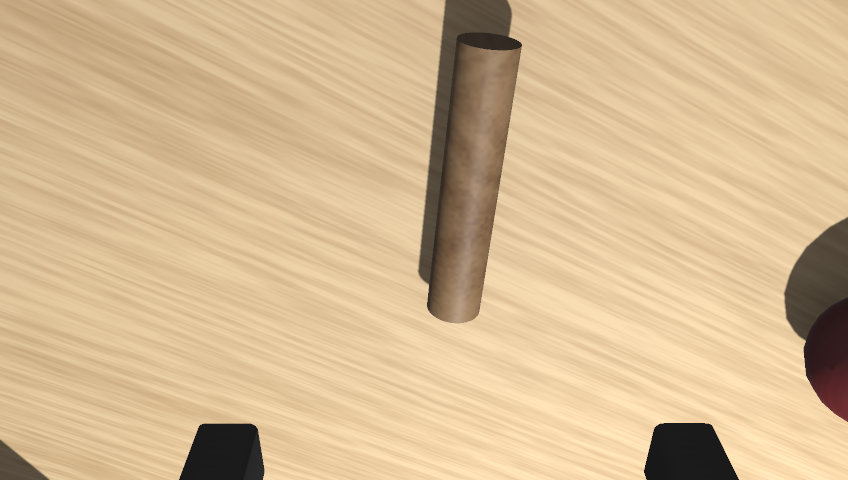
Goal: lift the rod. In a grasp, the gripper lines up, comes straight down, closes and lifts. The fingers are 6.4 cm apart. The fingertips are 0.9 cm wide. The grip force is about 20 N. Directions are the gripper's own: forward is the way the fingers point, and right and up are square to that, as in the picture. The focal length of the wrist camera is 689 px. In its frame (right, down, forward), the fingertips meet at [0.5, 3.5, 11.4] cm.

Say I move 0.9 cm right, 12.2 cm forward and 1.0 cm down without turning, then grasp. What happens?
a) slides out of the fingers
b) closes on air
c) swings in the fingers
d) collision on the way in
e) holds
e

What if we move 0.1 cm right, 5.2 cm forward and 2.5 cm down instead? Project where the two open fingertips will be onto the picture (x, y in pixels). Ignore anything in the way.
[318, 357] and [575, 357]

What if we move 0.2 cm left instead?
[247, 448] and [633, 448]

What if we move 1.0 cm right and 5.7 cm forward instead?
[351, 264] and [621, 264]
